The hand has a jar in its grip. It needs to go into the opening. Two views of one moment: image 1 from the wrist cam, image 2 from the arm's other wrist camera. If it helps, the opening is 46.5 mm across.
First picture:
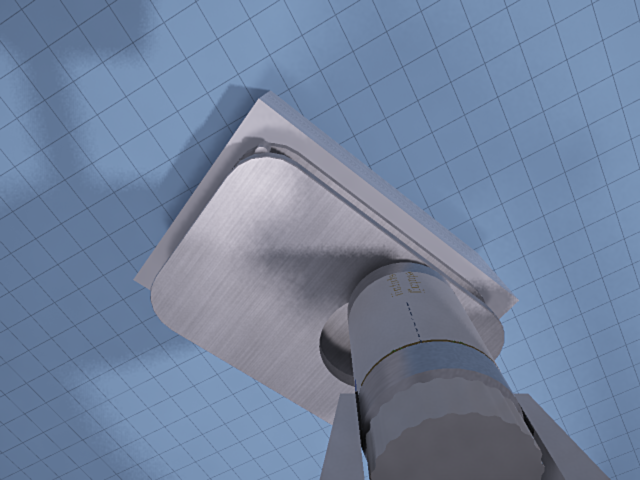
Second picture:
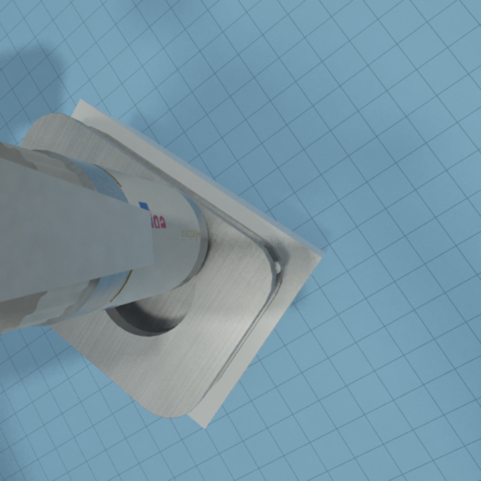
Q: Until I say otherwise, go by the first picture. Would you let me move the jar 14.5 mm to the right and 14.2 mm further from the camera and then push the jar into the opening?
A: No. That move goes the wrong way. Move the jar 14.5 mm to the left and 14.2 mm further from the camera. Then guide it straight in.
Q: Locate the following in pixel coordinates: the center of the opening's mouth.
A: (374, 344)
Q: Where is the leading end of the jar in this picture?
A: (400, 309)
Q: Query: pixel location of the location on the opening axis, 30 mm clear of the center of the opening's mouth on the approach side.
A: (385, 393)
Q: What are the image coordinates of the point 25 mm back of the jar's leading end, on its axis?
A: (412, 345)
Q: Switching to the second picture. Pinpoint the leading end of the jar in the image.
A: (160, 238)
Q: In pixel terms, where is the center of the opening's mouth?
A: (144, 282)
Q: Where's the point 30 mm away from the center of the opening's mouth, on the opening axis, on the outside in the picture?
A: (101, 291)
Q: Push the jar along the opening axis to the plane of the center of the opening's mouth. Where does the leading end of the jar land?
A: (162, 238)
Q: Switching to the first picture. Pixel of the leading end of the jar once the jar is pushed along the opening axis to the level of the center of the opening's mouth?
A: (400, 307)
